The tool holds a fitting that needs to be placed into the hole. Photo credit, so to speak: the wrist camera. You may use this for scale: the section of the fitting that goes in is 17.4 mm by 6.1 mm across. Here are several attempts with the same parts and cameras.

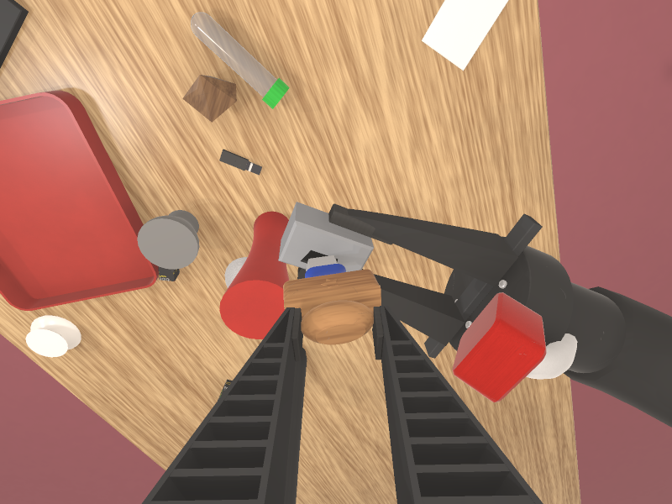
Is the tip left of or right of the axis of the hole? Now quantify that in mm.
0 mm
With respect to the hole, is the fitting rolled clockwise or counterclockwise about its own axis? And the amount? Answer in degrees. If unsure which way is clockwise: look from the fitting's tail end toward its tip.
counterclockwise, 27°
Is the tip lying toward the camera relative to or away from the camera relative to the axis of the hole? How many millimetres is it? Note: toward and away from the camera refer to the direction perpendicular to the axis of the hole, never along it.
0 mm
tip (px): [321, 261]
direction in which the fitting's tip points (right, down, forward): [-0.15, -0.42, 0.89]

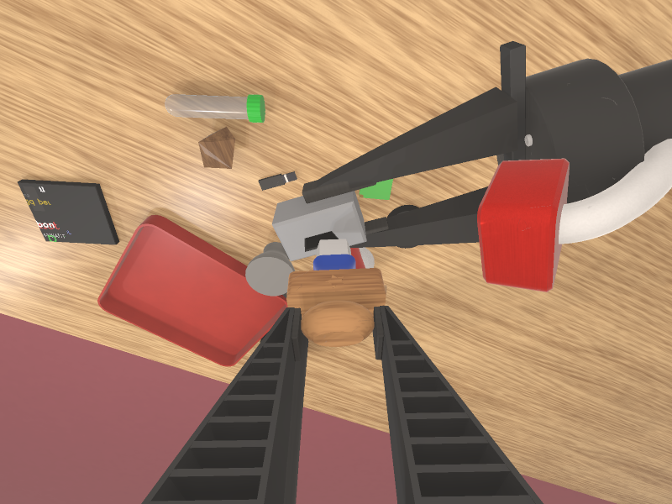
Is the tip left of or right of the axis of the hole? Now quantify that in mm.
right, 7 mm
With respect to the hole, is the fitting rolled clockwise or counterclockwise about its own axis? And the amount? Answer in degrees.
clockwise, 17°
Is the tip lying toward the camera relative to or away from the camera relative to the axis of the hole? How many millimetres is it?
toward, 3 mm
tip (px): [333, 244]
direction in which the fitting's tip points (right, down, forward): [-0.04, -0.61, 0.79]

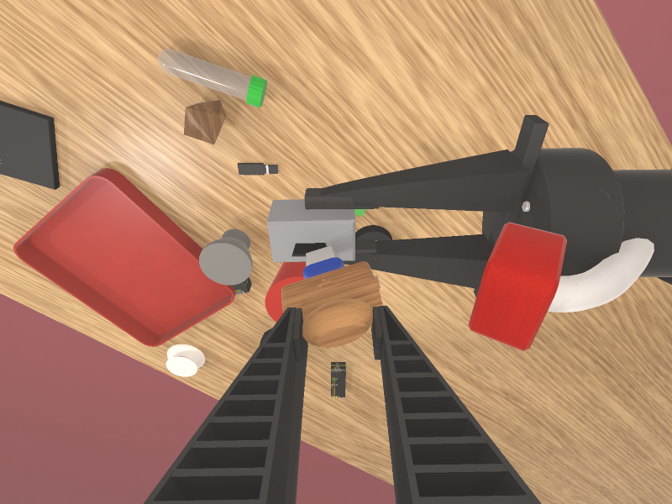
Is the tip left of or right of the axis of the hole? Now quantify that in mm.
right, 5 mm
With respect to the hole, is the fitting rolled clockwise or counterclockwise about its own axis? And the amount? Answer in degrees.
counterclockwise, 13°
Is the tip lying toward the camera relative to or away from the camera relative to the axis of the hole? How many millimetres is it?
away, 1 mm
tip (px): [319, 253]
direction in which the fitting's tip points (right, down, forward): [-0.17, -0.51, 0.85]

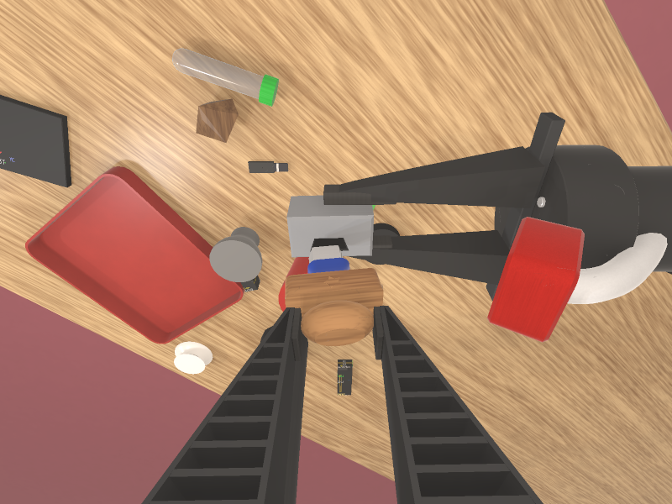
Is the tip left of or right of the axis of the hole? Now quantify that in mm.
left, 2 mm
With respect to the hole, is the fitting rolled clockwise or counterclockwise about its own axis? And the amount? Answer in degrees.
0°
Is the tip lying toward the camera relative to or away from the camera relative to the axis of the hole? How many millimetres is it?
0 mm
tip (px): [325, 251]
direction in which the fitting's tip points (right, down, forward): [-0.12, -0.54, 0.84]

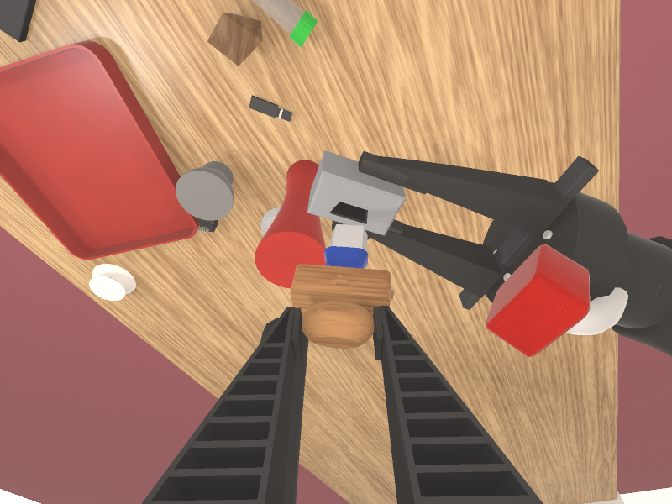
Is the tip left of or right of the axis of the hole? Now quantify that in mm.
left, 1 mm
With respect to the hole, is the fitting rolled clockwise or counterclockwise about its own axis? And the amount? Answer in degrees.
counterclockwise, 21°
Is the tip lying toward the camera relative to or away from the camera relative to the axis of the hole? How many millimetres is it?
away, 2 mm
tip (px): [350, 229]
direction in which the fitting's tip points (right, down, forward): [0.12, -0.75, 0.65]

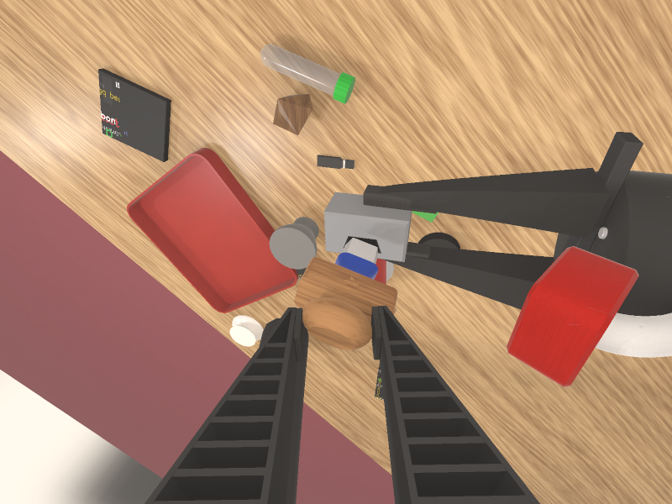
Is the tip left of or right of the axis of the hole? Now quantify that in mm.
right, 1 mm
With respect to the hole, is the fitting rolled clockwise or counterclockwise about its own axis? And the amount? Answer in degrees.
clockwise, 18°
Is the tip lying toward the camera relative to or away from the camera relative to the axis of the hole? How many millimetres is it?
toward, 5 mm
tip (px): [363, 246]
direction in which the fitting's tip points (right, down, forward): [0.26, -0.58, 0.77]

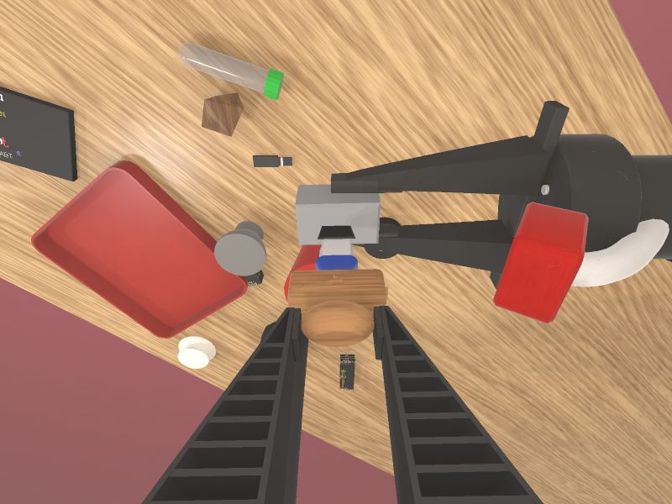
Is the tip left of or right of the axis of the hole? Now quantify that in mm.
0 mm
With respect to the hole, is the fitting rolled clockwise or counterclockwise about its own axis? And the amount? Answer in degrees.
0°
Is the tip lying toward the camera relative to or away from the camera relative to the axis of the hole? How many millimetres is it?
0 mm
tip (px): [336, 244]
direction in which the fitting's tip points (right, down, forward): [-0.01, -0.60, 0.80]

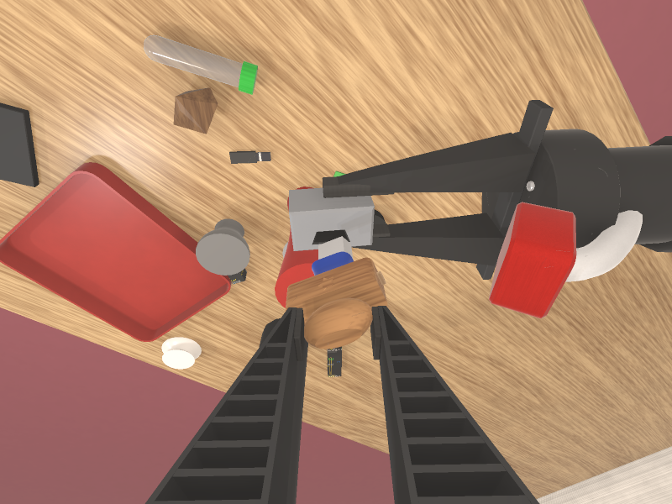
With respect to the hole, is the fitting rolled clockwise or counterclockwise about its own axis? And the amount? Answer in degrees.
counterclockwise, 22°
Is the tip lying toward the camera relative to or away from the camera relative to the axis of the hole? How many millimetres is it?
toward, 2 mm
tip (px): [332, 244]
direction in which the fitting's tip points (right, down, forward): [-0.04, -0.60, 0.80]
